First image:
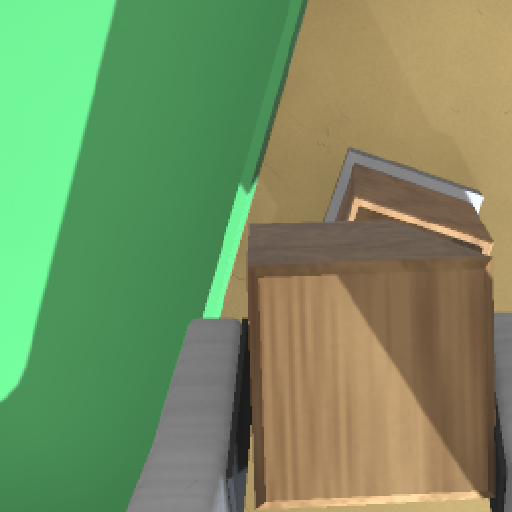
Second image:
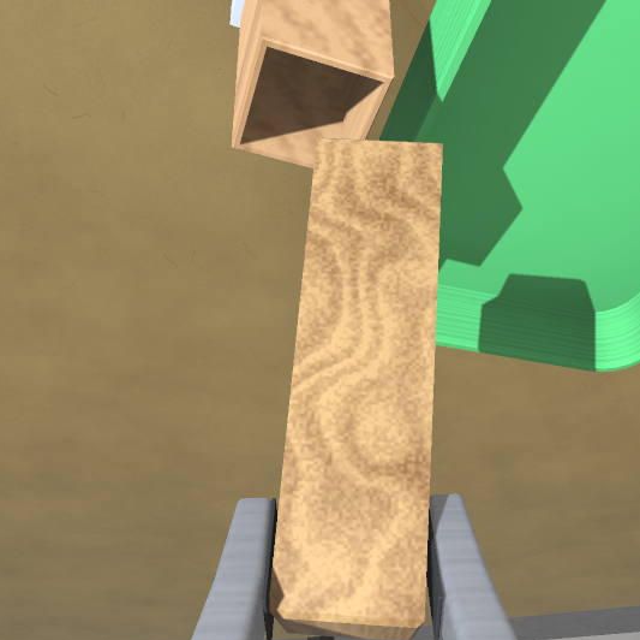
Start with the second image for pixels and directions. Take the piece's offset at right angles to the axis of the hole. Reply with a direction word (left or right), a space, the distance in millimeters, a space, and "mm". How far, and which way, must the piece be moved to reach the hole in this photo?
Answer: left 15.9 mm
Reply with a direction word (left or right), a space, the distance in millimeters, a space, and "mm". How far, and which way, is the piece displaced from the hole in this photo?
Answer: right 15.9 mm
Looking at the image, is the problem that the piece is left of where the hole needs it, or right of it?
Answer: It's right of it.
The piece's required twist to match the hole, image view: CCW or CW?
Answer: CW
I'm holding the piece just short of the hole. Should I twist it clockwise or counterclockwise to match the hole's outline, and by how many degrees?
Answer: Clockwise, 20.2 degrees.
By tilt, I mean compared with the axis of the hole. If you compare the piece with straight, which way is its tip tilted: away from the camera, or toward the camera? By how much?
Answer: Toward the camera, 7.8 degrees
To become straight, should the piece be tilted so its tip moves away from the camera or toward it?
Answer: It should be tilted so its tip moves away from the camera.
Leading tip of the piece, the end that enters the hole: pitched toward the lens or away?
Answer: Toward the lens
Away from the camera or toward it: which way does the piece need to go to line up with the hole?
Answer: toward
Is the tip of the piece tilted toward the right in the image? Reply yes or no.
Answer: yes
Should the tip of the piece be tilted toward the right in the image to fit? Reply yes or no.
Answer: no
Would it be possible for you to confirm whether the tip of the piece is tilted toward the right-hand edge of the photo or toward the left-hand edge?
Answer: It is tilted toward the right-hand edge.
